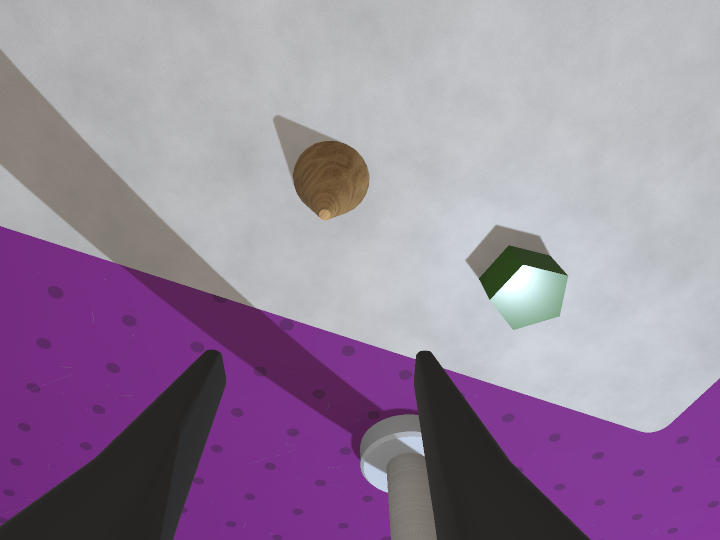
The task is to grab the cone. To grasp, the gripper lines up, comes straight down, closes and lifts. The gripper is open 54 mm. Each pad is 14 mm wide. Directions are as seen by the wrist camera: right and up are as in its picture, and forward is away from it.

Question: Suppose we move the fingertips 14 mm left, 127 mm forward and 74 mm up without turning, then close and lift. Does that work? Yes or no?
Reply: Yes

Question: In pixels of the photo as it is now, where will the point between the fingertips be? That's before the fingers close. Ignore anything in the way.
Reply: (317, 190)

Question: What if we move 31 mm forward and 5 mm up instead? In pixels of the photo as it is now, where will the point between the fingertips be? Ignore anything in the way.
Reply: (327, 333)

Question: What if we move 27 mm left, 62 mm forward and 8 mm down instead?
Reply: (271, 353)

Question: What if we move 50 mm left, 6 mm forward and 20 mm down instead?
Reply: (152, 430)

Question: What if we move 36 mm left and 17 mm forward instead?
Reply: (213, 354)

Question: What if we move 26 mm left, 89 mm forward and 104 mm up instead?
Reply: (284, 116)

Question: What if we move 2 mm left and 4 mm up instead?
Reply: (310, 351)

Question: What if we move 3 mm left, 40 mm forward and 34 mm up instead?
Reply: (322, 252)

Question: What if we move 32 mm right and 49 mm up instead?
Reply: (431, 194)
